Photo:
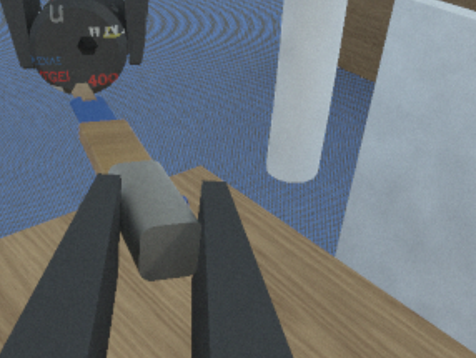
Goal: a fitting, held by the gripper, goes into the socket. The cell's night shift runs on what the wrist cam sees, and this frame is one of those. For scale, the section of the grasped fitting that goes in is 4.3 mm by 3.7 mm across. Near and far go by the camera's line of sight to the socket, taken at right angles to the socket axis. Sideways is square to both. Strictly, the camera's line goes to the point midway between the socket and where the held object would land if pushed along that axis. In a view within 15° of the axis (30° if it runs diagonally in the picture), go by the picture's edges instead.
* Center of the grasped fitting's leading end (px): [81, 91]
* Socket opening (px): [87, 45]
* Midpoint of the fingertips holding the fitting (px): [158, 228]
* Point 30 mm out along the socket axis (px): [67, 94]
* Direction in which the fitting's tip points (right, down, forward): [-0.24, -0.50, 0.83]
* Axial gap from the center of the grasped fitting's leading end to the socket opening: 21.7 mm
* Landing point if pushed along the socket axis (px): [94, 57]
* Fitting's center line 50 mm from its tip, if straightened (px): [34, 221]

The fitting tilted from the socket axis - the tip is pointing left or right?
Left

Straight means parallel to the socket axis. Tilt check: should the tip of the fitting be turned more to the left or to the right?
right

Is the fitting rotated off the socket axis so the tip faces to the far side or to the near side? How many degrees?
Far side, 9°

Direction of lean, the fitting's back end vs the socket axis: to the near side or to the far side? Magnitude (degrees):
Near side, 9°

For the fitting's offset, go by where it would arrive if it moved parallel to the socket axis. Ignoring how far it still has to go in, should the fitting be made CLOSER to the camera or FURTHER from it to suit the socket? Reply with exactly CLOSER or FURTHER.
CLOSER
